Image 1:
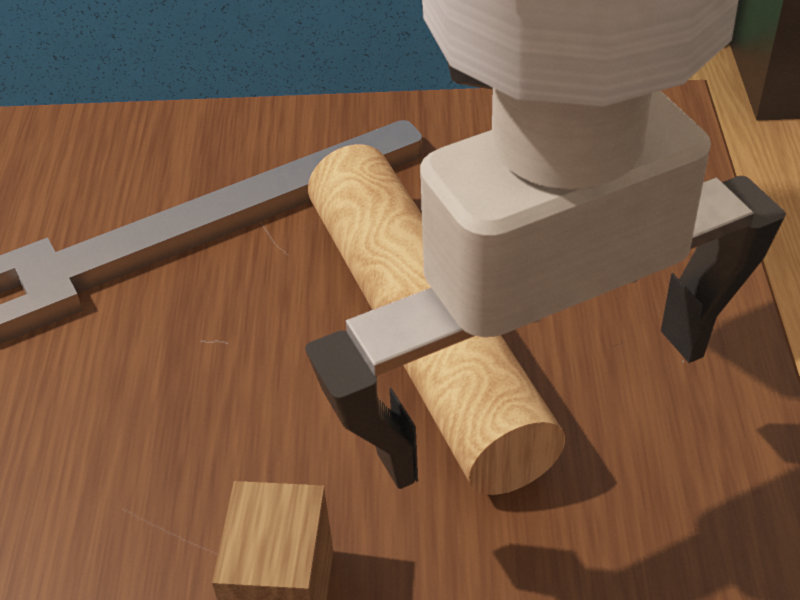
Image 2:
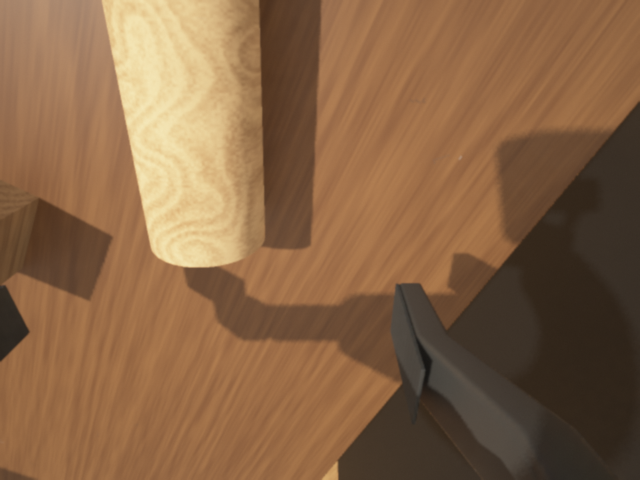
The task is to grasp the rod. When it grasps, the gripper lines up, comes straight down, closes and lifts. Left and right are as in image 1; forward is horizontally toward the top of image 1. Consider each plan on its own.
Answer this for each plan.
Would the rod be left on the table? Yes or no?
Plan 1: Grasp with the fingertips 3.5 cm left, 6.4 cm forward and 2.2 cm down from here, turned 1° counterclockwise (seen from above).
Yes
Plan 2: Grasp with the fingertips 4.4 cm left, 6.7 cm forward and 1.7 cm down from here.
Yes
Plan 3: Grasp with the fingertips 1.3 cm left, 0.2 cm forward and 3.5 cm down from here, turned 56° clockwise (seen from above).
Yes
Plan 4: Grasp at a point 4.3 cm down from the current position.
No
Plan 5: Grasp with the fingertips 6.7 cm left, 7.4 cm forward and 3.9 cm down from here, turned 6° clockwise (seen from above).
No
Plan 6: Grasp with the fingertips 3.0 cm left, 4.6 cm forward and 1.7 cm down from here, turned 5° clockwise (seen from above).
Yes
